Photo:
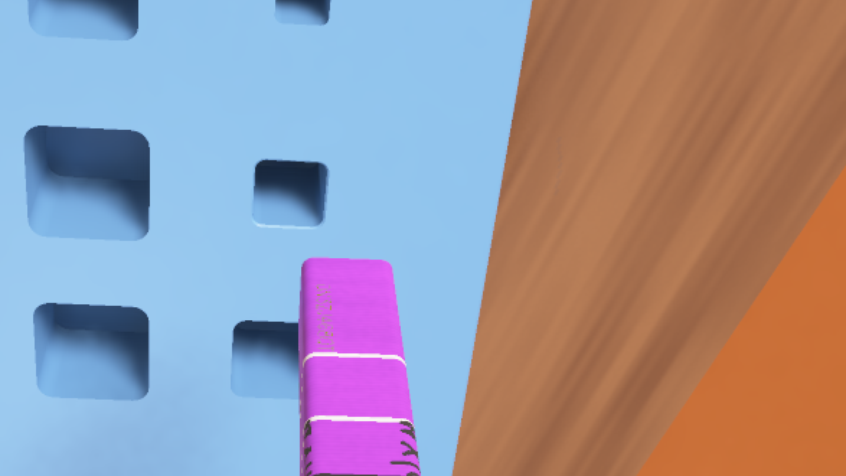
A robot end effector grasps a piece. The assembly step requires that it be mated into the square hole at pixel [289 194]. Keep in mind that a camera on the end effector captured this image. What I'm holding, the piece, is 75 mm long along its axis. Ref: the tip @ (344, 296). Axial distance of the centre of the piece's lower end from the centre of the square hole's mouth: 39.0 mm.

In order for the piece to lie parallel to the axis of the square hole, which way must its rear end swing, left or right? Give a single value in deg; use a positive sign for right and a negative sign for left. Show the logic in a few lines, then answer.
Tip at (344, 296)
20 mm back along its center line: (353, 415)
If it were straight, that would be at (357, 418)
The difference has a component of 3.8 px left
At about 11.83 px/mm, that's 3.8 / 11.83 = 0.3 mm
Its rear end leans asin(0.3 / 20) = 1° that way, so its tip points right
=> 1
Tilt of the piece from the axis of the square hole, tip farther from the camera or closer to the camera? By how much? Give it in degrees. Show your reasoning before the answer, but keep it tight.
Tip at (344, 296)
20 mm back along its center line: (353, 415)
If it were straight, that would be at (357, 418)
The difference has a component of 3.4 px closer to the camera
At about 9.51 px/mm, that's 3.4 / 9.51 = 0.4 mm
Its rear end leans asin(0.4 / 20) = 1° that way, so its tip points farther from the camera
=> Farther, 1°
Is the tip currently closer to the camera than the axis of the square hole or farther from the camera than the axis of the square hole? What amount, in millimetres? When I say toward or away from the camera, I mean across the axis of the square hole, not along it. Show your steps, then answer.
Tip at (344, 296), square hole at (289, 194)
Gap along the axis ≈ 39.0 mm
Pushed straight in, it lands at (327, 131)
Its miss has a component of 60.5 px closer to the camera
Scale that way ≈ 7.34 px/mm
Offset = 60.5 / 7.34 = 8.2 mm
=> Closer, 8.2 mm
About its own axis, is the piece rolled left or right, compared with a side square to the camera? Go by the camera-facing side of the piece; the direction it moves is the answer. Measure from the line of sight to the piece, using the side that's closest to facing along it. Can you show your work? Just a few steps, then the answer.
Across its tip, its midline runs from (299, 294) to (389, 298)
Square to the camera, that would run from (299, 299) to (389, 293)
So it's rolled about 7° right
=> Right
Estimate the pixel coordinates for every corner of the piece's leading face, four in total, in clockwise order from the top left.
(301, 255), (393, 258), (386, 336), (297, 333)
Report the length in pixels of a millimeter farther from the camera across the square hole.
7.1
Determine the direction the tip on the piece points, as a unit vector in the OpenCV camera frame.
[-0.01, -0.54, 0.84]
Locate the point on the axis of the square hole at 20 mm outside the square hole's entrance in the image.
(292, 274)
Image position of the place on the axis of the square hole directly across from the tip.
(296, 369)
